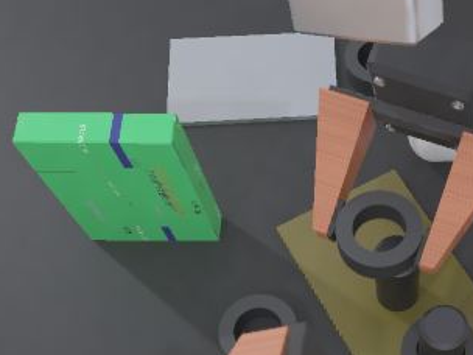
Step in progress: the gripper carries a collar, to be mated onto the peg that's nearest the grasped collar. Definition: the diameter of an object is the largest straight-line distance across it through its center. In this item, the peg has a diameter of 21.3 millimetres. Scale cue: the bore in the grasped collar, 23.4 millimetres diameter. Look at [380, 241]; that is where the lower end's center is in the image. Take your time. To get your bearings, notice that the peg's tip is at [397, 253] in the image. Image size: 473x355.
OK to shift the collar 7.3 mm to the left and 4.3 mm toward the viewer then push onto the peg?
Not yet. That move goes the wrong way. Shift the collar 7.3 mm to the right and 4.3 mm toward the viewer. Then guide it straight on.
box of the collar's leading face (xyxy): [337, 205, 422, 279]
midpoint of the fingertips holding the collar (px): [373, 253]
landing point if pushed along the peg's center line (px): [380, 245]
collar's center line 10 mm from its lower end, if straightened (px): [379, 229]
